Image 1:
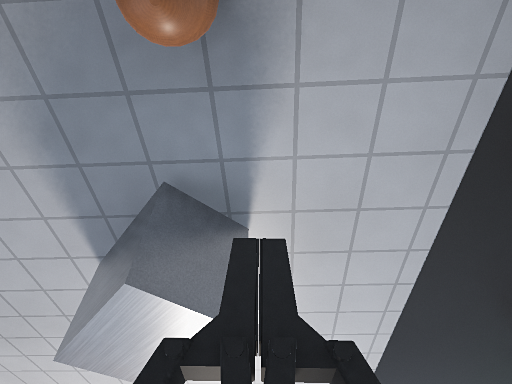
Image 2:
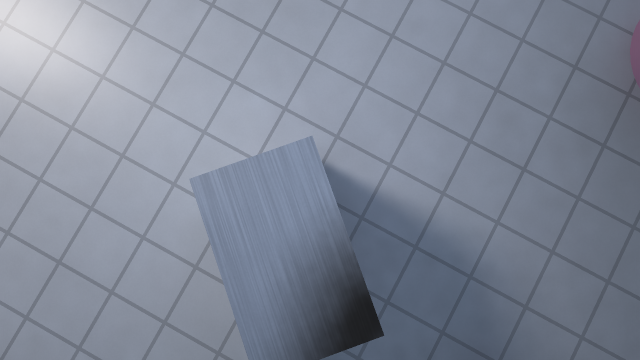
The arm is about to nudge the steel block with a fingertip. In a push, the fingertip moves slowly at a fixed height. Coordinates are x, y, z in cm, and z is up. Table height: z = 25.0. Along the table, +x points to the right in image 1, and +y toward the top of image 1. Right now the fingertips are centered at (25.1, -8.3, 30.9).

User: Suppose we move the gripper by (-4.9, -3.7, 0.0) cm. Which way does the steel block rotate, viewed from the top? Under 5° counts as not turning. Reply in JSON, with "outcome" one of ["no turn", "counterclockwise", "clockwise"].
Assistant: {"outcome": "counterclockwise"}

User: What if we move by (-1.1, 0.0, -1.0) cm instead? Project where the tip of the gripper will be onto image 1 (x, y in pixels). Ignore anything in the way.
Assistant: (231, 225)

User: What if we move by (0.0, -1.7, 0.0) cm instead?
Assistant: (258, 275)

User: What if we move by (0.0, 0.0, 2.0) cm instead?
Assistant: (258, 296)
